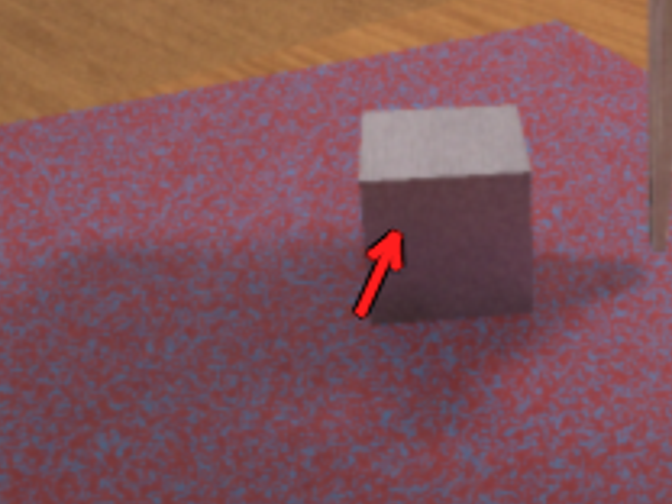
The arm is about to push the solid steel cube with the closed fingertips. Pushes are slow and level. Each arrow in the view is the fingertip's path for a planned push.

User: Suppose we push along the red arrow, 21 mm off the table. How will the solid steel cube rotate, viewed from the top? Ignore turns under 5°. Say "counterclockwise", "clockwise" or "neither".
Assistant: clockwise
